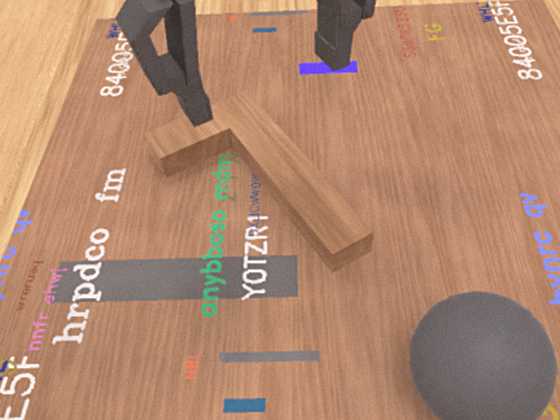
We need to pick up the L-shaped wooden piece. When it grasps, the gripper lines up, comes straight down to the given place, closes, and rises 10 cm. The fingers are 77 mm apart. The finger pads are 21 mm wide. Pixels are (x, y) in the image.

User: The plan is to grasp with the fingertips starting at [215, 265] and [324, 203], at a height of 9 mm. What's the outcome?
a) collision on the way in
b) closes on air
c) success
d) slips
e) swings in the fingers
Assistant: a
